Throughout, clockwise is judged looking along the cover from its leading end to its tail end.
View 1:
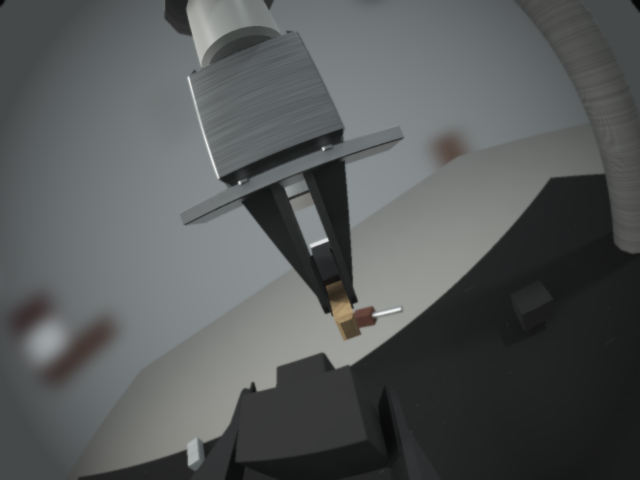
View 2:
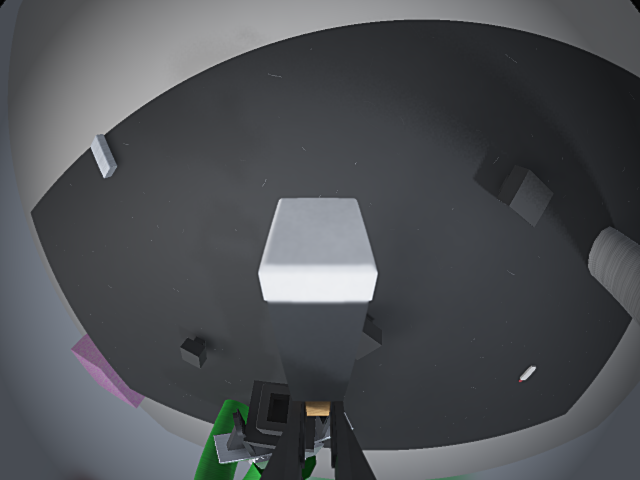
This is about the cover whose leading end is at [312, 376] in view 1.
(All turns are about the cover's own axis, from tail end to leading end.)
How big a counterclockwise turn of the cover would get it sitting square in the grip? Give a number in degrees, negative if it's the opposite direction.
+23.4
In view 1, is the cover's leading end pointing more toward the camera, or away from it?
away
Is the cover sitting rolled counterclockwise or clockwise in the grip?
clockwise
